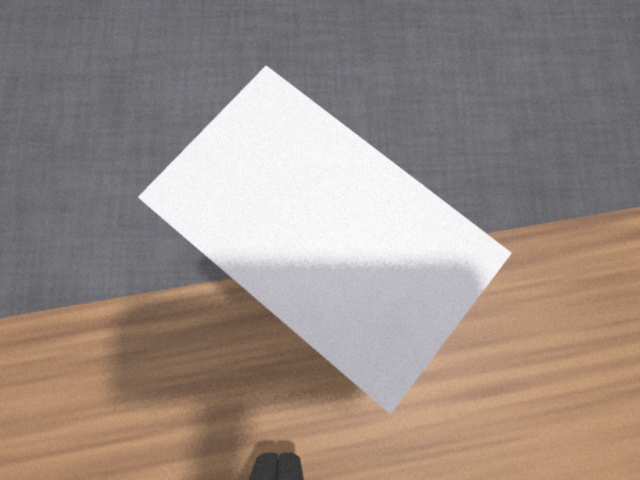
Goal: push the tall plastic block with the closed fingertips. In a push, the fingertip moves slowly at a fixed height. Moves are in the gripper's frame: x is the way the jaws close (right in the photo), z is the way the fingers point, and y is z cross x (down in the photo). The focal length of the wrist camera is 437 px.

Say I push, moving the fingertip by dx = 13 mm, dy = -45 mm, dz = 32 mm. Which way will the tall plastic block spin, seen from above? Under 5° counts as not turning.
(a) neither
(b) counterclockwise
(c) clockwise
b

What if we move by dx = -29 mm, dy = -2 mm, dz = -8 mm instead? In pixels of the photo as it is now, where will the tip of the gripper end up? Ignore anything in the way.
(160, 477)

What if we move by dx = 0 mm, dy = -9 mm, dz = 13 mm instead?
(281, 398)
